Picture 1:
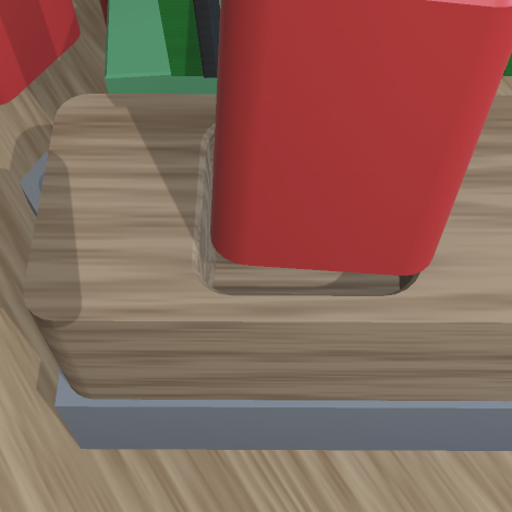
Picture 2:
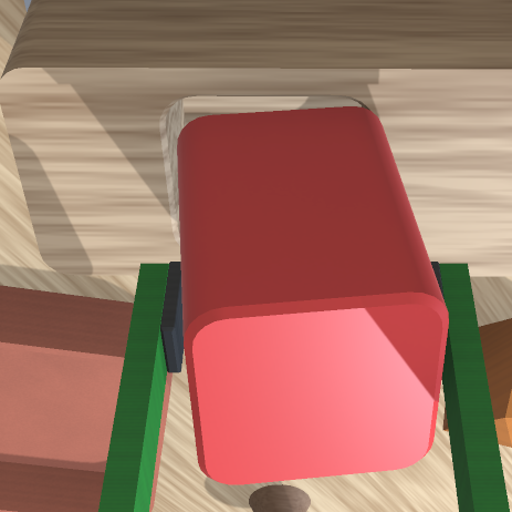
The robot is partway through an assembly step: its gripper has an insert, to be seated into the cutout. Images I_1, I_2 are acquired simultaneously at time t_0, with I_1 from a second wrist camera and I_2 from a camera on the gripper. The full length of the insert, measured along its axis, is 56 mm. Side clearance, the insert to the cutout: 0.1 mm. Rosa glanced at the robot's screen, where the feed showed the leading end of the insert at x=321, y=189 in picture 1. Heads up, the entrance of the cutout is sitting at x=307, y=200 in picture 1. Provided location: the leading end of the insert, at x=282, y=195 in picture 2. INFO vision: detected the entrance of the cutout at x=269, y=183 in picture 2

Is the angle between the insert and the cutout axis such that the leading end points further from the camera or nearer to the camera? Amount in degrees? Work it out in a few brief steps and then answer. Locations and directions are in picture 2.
If it were straight, the insert would be seen about 39° from end-on
It's seen about 34° from end-on
Its tail end leans 39 - 34 = 5° nearer to the camera, so its leading end points further from the camera
Answer: Further, 5°

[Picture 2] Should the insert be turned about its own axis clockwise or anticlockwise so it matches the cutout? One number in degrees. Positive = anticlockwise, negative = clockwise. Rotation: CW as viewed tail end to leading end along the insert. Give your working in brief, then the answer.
Across its leading end, its midline runs from x=189, y=202 to x=373, y=189
Matched to the cutout, that would run from x=189, y=202 to x=373, y=189
So it's rolled about 0°
Answer: 0

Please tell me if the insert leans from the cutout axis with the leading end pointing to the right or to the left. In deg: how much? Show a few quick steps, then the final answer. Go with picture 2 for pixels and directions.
Leading end at x=282, y=195
50 mm back along its center line: x=313, y=374
If it were straight, that would be at x=277, y=395
The difference has a component of 35.5 px to the right
At about 6.3 px/mm, that's 35.5 / 6.3 = 5.6 mm
Its tail end leans asin(5.6 / 50) = 6° that way, so its leading end points to the left
Answer: Left, 6°

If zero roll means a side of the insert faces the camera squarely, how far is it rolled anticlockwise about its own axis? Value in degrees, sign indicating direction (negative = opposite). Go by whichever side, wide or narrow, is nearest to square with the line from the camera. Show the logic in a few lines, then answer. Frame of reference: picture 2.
Across its leading end, its midline runs from x=189, y=202 to x=373, y=189
Square to the camera, that would run from x=191, y=212 to x=372, y=179
So it's rolled about 7° clockwise
Answer: -7

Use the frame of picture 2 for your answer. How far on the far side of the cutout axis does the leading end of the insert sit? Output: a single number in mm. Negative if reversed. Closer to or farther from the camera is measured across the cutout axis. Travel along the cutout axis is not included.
0.1
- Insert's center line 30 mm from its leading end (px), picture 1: x=347, y=55
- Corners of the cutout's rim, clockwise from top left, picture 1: x=207, y=119, x=407, y=119, x=418, y=291, x=194, y=290
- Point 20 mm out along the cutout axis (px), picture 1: x=307, y=126
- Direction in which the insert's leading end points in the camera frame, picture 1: [-0.12, 0.55, 0.82]
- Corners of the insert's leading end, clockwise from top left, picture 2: x=180, y=119, x=377, y=107, x=369, y=261, x=196, y=275
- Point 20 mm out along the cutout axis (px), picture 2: x=266, y=251
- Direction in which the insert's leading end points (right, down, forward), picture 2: [-0.12, -0.66, 0.74]
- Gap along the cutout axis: 3.6 mm
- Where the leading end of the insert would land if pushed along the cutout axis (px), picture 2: x=282, y=184
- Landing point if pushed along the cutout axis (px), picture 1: x=321, y=201
